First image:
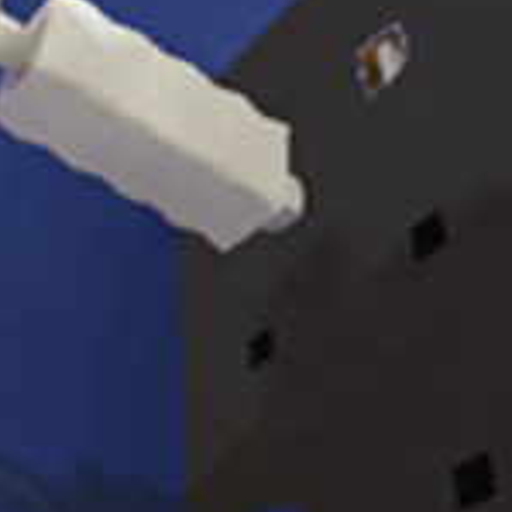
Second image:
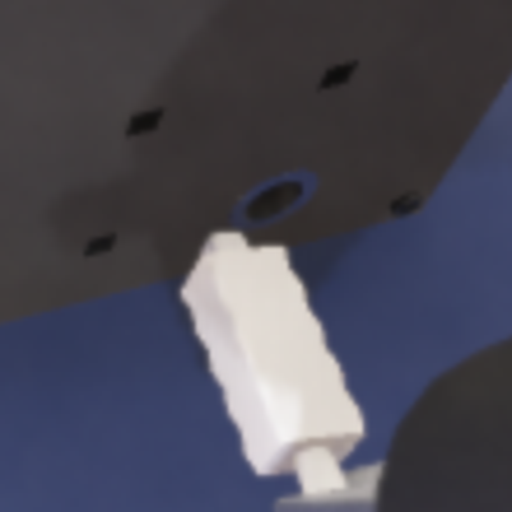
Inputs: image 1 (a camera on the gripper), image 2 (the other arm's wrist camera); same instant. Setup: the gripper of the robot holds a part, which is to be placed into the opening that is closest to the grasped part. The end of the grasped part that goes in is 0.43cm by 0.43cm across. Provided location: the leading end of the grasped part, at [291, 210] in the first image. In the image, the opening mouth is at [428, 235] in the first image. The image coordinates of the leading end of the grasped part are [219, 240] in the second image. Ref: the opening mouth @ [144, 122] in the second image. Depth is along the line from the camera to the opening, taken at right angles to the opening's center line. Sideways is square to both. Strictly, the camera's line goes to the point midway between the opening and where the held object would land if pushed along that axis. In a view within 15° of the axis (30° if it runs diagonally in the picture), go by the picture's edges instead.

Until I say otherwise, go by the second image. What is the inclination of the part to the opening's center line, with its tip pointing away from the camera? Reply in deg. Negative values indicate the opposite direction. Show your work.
Tip at [219, 240]
30 mm back along its center line: [304, 440]
If it were straight, that would be at [331, 435]
The difference has a component of 5.1 px towards the camera
At about 2.53 px/mm, that's 5.1 / 2.53 = 2.0 mm
Its tail end leans asin(2.0 / 30) = 4° that way, so its tip points away from the camera
Answer: 4
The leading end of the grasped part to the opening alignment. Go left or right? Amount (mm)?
0.8 mm left
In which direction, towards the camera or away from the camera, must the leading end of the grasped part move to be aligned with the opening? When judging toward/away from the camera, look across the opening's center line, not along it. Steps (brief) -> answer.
The second image: tip at [219, 240], opening at [144, 122]
The first image: tip at [291, 210], opening at [428, 235]
Let g be the gap along the axis, d the offset away from the second image's camera, and s the offset to the right in the second image
s ≈ 0.8 mm
In the second image it looks 18.4 mm out along the axis: 0.86 g + 0.51 d = 18.4
In the first image it looks 4.6 mm across the axis (down is positive): 0.99 d + 0.13 s = 4.6
Solving: g = 18.7 mm, d = 4.5 mm
Answer: Towards
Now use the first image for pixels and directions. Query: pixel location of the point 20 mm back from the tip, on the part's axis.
[132, 114]
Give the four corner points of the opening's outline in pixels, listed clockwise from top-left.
[409, 229], [439, 207], [448, 242], [416, 263]
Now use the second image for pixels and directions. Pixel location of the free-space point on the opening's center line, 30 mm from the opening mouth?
[246, 300]
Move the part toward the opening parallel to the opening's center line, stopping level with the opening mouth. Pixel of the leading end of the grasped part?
[157, 134]
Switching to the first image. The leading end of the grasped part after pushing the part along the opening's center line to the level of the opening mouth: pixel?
[410, 272]
